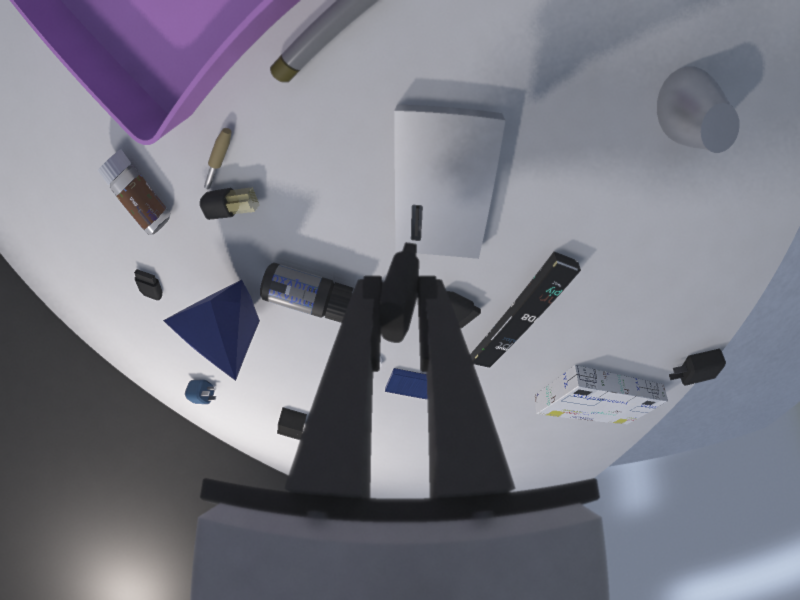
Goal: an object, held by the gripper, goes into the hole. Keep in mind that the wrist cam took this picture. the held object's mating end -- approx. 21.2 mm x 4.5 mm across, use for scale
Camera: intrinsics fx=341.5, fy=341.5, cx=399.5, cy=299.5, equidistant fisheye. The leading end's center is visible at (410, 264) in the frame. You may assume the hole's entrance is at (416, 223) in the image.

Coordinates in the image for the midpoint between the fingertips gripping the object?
(400, 283)

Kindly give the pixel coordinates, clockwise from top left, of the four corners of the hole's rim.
(411, 204), (423, 205), (421, 241), (410, 240)

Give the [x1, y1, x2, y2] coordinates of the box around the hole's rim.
[410, 204, 423, 241]

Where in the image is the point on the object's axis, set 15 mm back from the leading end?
(401, 292)

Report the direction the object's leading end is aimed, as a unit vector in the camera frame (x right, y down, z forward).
[0.23, -0.74, 0.64]

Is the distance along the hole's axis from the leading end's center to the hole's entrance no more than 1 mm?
No

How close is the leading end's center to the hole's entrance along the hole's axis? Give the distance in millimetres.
41 mm

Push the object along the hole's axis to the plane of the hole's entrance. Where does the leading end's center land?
(418, 204)

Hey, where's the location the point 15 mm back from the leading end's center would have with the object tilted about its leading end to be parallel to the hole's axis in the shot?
(406, 293)

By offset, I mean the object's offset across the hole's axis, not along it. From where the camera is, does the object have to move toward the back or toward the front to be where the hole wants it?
back

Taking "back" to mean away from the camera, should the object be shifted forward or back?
back

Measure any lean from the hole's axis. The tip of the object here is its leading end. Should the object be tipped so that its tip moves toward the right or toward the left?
Its tip should move toward the left.

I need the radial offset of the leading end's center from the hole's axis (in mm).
11
